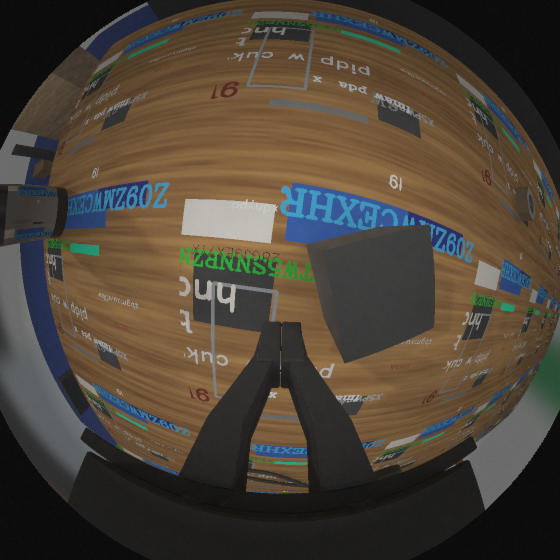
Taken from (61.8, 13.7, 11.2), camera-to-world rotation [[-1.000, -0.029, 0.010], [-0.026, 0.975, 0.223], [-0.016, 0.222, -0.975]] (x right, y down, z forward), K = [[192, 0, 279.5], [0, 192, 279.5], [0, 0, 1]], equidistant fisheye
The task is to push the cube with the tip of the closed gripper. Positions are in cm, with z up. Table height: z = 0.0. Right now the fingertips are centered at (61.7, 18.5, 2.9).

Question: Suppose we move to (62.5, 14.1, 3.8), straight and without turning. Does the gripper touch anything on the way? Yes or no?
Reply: No
